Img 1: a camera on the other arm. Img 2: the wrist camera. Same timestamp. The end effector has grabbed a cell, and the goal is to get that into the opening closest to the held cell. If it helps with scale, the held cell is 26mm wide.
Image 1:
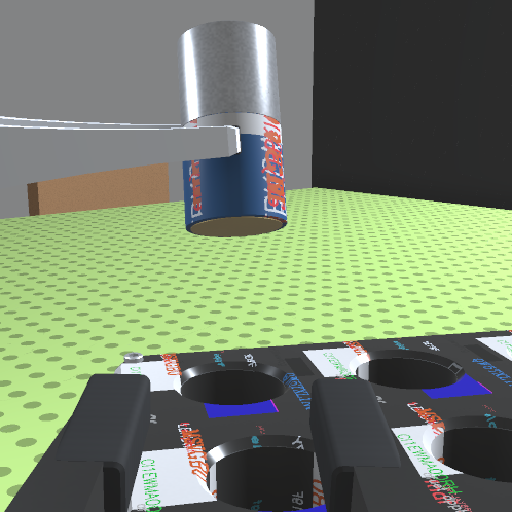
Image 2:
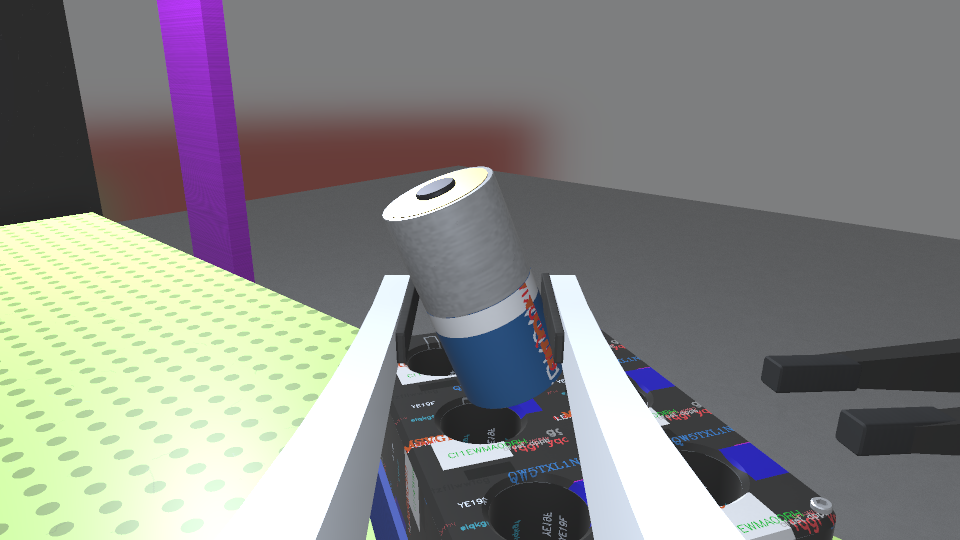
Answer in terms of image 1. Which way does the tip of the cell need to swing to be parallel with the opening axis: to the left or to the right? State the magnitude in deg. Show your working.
Tip at x=236, y=227
50 mm back along its center line: x=226, y=43
If it were straight, that would be at x=234, y=21
The difference has a component of 9.0 px to the left
At about 3.97 px/mm, that's 9.0 / 3.97 = 2.3 mm
Its back end leans asin(2.3 / 50) = 3° that way, so its tip points to the right
Answer: Left, 3 deg

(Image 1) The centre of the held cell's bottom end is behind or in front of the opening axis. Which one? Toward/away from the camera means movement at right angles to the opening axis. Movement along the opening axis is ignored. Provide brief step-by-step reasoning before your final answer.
Image 1: tip at x=236, y=227, opening at x=232, y=381
Image 2: tip at x=514, y=374, opening at x=539, y=507
Let g be the gap along the axis, d the offset away from image 1's camera, and s the offset to the right in image 1
s ≈ 1.4 mm
In image 1 it looks 38.8 mm out along the axis: 0.93 g + 0.36 d = 38.8
In image 2 it looks -7.2 mm across the axis (right is positive): -0.97 d - 0.26 s = -7.2
Solving: g = 39.0 mm, d = 7.0 mm
Answer: Behind

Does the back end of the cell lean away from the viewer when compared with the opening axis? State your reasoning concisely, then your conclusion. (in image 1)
If it were straight, the cell would be seen about 81° from end-on
It's seen about 102° from end-on
Its back end leans 102 - 81 = 21° away from the viewer, so its tip points toward the viewer
Answer: Yes
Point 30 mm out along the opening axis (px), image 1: x=231, y=267
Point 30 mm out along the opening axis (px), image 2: x=542, y=406
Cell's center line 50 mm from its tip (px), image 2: x=436, y=191
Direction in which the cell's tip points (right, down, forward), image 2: [0.36, 0.85, 0.38]
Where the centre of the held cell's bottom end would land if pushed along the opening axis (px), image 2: x=512, y=507
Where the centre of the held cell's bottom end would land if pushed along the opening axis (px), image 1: x=237, y=371
